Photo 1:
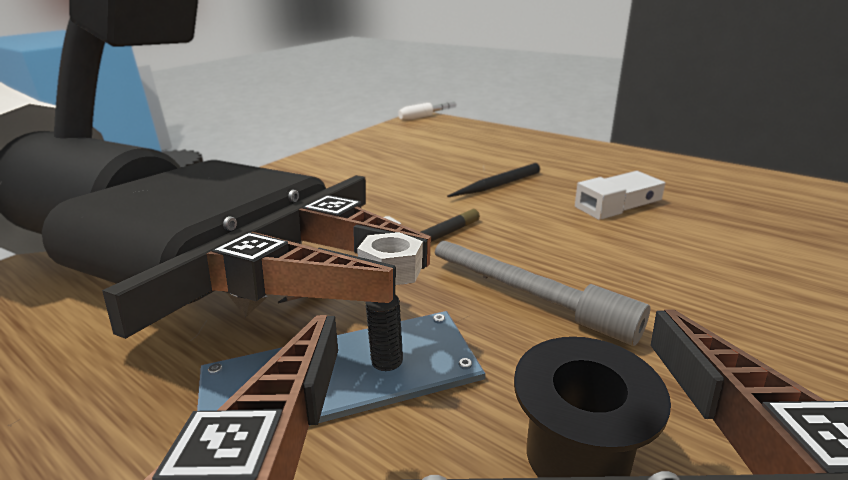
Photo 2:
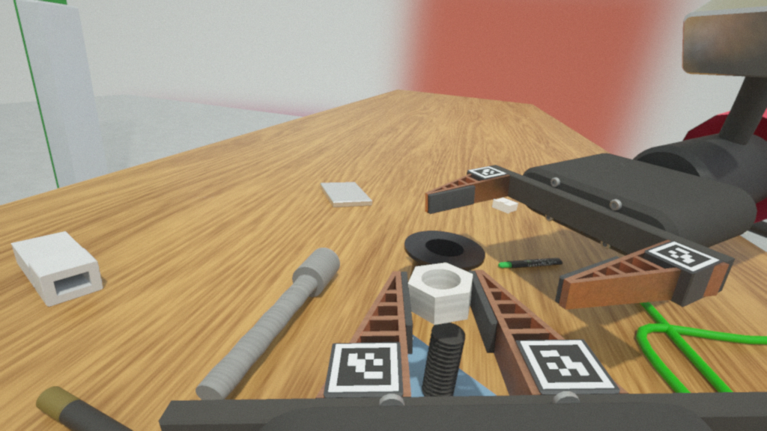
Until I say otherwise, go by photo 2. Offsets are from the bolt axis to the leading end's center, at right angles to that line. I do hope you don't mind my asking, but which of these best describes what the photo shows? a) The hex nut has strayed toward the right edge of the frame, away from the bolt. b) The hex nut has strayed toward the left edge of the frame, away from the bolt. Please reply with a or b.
b
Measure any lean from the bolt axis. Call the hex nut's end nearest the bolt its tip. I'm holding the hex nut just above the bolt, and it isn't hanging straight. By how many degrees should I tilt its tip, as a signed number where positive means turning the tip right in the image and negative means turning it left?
-6°
